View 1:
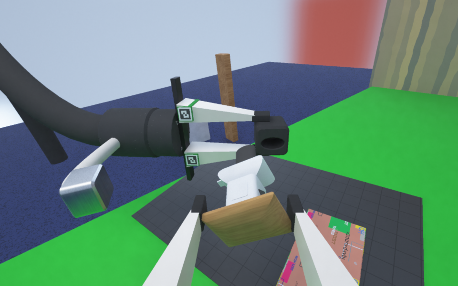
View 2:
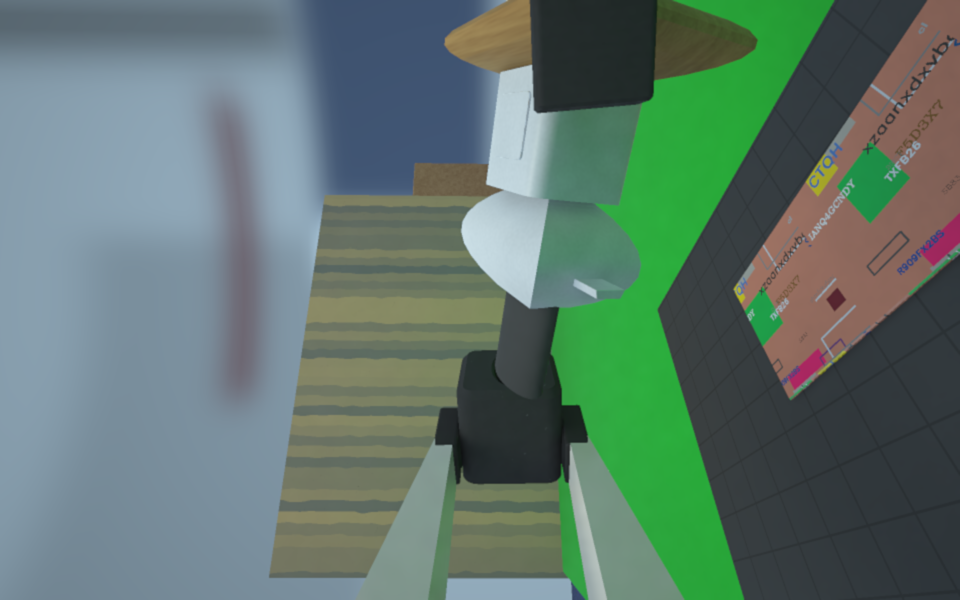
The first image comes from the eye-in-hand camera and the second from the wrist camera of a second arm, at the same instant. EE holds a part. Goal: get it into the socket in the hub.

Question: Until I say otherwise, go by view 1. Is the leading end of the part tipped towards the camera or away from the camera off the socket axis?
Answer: Towards
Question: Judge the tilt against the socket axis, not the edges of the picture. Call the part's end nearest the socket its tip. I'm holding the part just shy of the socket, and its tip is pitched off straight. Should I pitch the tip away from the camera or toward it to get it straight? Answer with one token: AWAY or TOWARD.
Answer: AWAY
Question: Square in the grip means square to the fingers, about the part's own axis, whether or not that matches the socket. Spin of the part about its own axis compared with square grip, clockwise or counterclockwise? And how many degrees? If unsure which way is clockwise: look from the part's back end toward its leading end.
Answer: 25° counterclockwise
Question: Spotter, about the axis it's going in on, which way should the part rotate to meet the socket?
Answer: Clockwise
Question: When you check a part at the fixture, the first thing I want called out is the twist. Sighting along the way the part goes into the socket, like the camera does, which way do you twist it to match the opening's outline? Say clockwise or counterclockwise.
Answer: clockwise
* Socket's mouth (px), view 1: (272, 143)
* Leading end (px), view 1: (245, 149)
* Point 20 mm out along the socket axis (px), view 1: (275, 152)
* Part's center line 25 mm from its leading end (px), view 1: (245, 166)
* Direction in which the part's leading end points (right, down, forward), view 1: [0.04, -0.59, 0.81]
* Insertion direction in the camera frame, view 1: [0.06, -0.43, 0.90]
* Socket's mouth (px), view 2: (512, 367)
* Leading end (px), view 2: (517, 379)
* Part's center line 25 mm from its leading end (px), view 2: (531, 296)
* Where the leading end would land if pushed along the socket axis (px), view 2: (518, 414)
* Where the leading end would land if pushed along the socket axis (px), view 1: (245, 144)
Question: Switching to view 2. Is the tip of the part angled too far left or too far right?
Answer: Too far left
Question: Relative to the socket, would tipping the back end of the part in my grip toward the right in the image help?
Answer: No
